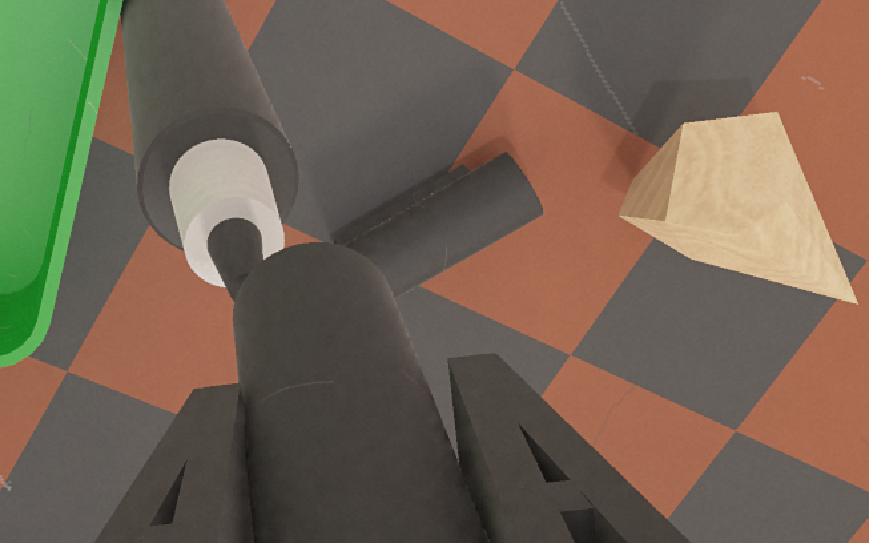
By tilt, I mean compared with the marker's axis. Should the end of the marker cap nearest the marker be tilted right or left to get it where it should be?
left
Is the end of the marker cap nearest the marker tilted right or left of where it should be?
right
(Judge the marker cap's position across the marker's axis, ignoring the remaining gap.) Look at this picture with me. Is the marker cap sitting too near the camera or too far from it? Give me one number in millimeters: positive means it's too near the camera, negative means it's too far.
-2.0 mm
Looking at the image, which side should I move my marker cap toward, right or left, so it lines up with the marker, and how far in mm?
Left, 5.3 mm
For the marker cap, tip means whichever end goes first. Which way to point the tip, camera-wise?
Toward the camera.
